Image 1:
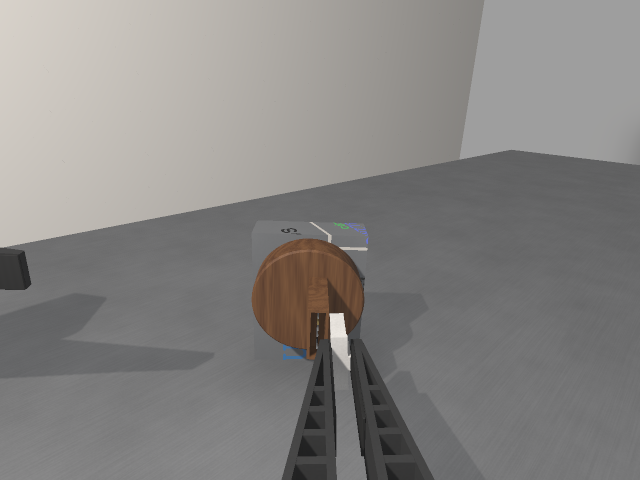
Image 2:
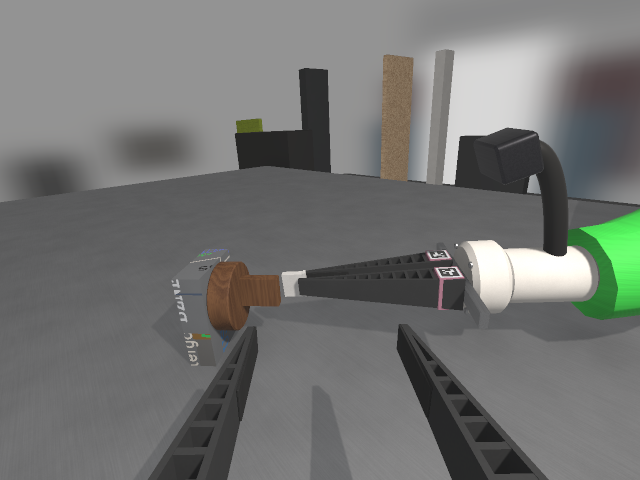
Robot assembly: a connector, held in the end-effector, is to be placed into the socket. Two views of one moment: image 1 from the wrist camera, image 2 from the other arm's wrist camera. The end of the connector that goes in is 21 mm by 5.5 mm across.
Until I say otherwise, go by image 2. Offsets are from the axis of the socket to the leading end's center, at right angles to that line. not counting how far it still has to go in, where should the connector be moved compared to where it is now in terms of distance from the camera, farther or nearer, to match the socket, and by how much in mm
nearer, 6.2 mm
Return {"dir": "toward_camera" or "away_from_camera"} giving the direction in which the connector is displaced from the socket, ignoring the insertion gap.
{"dir": "away_from_camera"}
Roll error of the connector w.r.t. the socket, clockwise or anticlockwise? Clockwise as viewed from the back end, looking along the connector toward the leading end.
Anticlockwise
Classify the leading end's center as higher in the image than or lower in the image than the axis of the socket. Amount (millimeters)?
Higher, 5.3 mm
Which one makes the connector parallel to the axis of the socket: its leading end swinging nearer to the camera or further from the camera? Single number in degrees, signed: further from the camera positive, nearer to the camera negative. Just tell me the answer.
-1
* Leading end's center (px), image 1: (337, 335)
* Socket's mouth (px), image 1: (317, 335)
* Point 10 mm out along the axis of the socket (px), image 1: (317, 349)
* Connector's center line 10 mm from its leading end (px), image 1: (338, 349)
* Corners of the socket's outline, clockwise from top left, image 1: (310, 312), (326, 313), (323, 357), (309, 356)
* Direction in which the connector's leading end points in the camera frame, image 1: [-0.01, -0.31, 0.95]
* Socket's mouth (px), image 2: (278, 290)
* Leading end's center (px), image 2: (283, 284)
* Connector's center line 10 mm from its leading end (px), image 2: (295, 284)
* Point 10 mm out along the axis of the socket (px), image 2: (290, 290)
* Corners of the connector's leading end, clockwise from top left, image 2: (282, 271), (285, 293), (284, 296), (281, 275)
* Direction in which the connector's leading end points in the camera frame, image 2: [-0.99, 0.05, 0.14]
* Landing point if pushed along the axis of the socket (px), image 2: (280, 284)
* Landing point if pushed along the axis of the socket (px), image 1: (336, 332)
